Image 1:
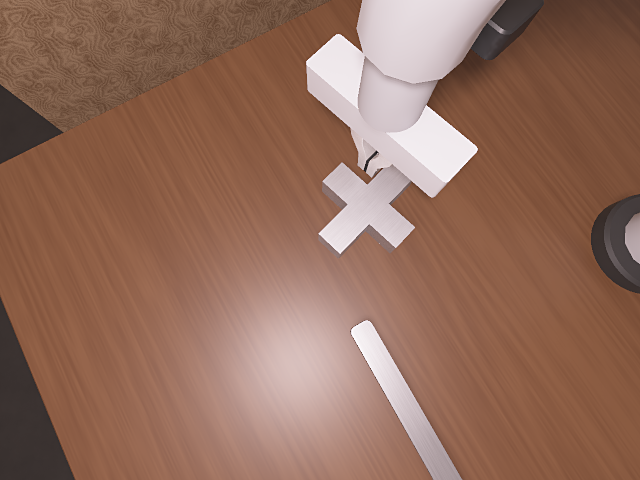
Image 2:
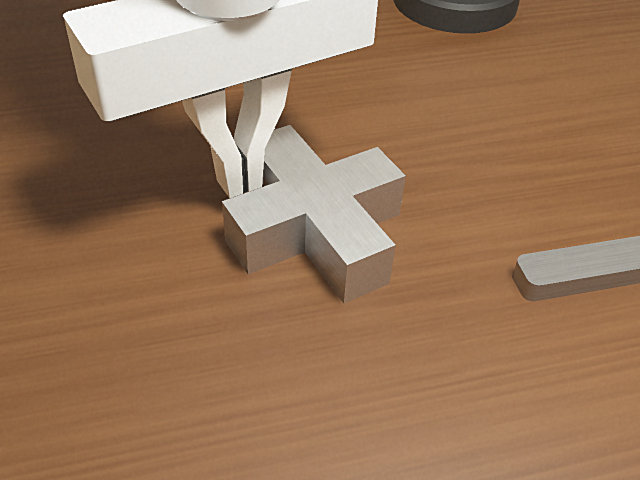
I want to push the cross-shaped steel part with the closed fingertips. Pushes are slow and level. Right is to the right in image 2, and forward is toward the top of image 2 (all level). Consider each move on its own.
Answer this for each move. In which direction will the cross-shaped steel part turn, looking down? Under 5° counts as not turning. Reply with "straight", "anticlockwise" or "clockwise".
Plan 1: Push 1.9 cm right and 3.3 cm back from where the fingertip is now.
anticlockwise
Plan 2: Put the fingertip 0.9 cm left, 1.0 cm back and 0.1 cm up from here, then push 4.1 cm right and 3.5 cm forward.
clockwise
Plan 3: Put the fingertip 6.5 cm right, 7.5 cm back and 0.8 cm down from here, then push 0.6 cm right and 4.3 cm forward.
anticlockwise
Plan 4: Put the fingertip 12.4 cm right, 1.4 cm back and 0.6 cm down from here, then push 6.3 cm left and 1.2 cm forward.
anticlockwise
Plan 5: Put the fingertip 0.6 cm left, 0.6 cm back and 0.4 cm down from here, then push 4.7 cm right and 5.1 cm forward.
clockwise
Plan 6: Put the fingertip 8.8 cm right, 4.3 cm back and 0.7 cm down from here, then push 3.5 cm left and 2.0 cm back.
clockwise
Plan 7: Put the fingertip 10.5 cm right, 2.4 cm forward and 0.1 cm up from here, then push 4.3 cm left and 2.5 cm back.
straight
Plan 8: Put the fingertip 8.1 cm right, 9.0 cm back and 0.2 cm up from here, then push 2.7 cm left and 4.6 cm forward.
straight
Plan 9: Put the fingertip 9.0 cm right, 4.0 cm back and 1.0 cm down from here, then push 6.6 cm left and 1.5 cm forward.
clockwise
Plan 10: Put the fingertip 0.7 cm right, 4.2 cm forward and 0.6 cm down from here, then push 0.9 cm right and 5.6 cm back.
anticlockwise
